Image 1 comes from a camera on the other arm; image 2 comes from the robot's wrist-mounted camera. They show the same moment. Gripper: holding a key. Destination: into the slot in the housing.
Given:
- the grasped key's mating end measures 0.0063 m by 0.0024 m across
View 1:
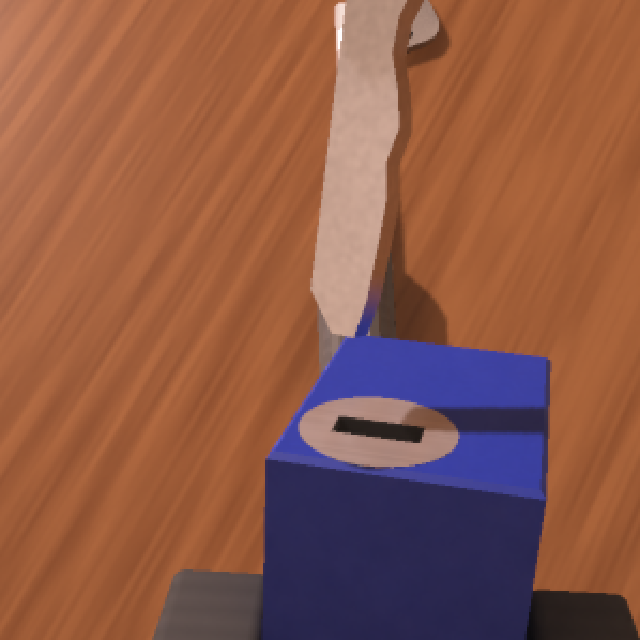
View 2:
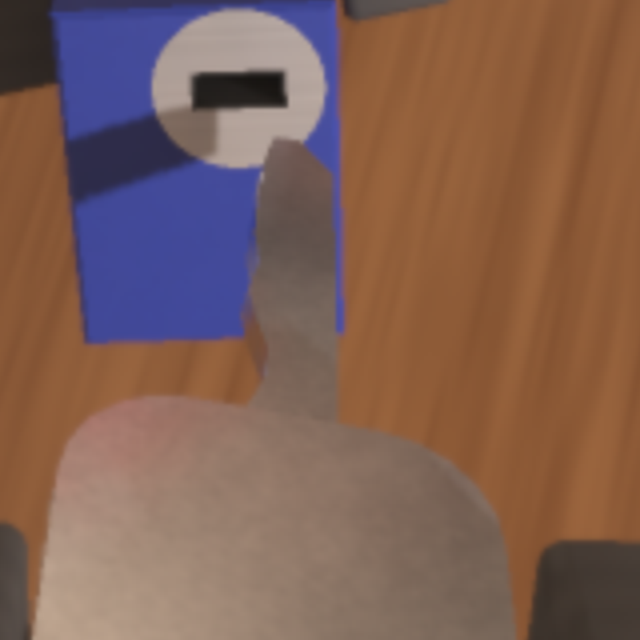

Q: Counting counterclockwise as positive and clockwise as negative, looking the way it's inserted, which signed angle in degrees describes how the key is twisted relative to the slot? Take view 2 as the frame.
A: -15°
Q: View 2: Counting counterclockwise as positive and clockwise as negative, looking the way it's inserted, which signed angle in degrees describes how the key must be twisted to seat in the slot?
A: 15°
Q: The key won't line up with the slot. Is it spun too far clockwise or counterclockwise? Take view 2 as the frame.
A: It's spun 15° too far clockwise.
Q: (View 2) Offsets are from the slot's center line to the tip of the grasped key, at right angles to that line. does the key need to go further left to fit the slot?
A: yes
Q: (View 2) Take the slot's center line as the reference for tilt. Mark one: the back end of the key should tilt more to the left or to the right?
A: right
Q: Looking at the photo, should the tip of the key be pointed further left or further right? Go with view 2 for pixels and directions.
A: It should be pointed further left.
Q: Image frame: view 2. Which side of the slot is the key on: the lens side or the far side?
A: the far side
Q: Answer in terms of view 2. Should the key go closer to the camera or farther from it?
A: Closer
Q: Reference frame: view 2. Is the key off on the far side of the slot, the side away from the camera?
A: Yes
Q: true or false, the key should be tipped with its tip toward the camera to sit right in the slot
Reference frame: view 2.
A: false
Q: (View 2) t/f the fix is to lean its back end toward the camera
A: true
